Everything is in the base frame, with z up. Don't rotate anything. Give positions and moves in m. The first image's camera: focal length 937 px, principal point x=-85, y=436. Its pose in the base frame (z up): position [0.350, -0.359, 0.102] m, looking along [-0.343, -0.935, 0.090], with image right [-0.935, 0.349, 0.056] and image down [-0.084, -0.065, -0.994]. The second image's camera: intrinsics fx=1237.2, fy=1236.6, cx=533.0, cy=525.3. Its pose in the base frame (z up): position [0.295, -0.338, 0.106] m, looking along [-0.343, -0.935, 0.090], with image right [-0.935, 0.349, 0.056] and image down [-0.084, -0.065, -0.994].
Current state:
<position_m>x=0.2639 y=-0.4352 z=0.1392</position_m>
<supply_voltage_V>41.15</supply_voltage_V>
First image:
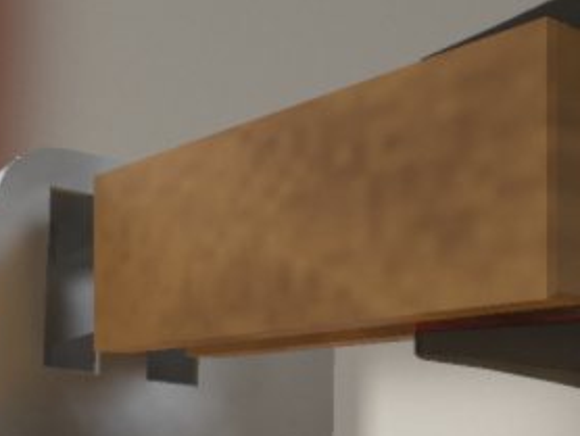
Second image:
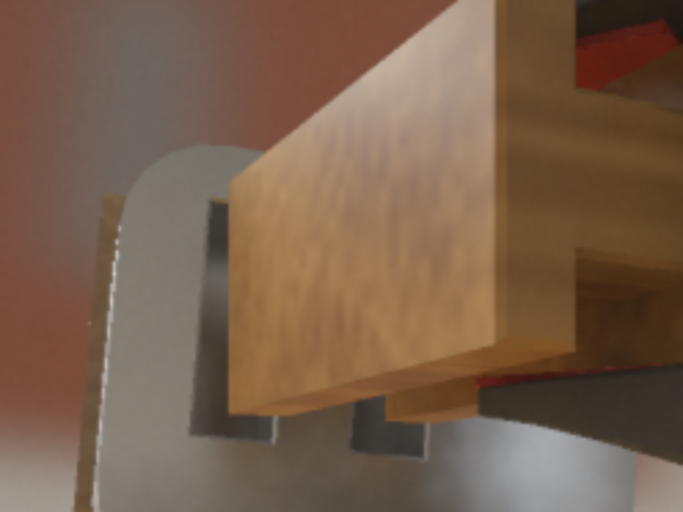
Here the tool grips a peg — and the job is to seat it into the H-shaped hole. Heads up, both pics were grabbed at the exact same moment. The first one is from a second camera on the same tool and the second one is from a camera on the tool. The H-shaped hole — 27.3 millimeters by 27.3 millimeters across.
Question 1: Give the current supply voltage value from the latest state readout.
41.15 V

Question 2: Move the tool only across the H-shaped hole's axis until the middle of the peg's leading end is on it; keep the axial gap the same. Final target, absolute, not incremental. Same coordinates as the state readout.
x=0.2640 y=-0.4352 z=0.1382
